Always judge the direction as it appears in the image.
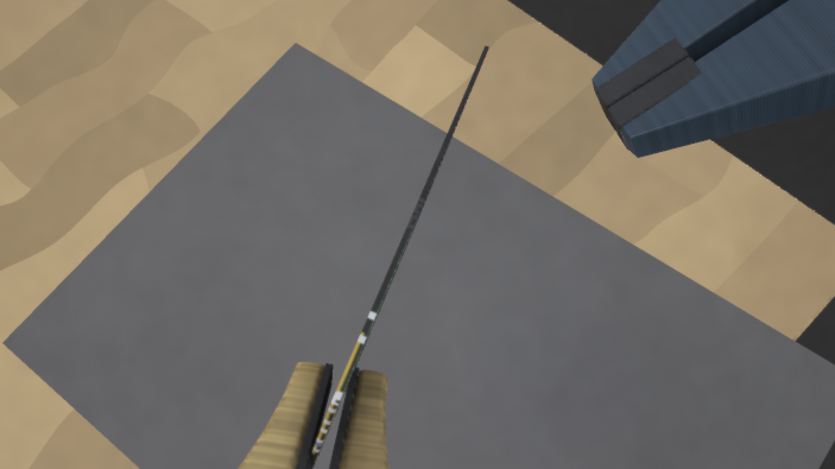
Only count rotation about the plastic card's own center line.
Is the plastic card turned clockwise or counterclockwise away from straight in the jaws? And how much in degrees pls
clockwise, 11°
